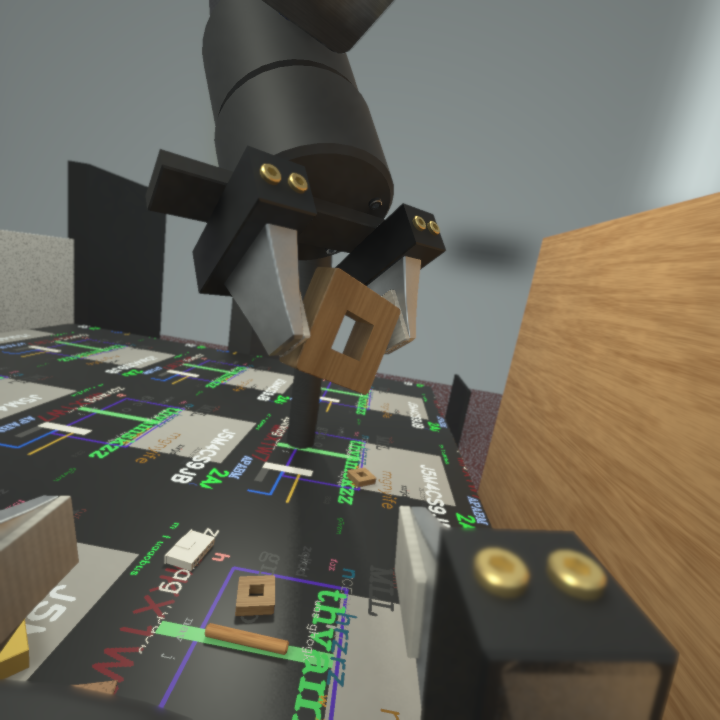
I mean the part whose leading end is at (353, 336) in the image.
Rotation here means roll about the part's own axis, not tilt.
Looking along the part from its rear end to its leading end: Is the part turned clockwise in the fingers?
no
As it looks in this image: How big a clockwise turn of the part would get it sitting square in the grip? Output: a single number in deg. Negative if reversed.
-20
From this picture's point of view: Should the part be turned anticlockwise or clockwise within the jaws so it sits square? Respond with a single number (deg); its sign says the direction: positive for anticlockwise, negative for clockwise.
+20
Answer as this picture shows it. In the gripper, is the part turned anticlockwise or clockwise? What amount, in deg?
20 degrees clockwise
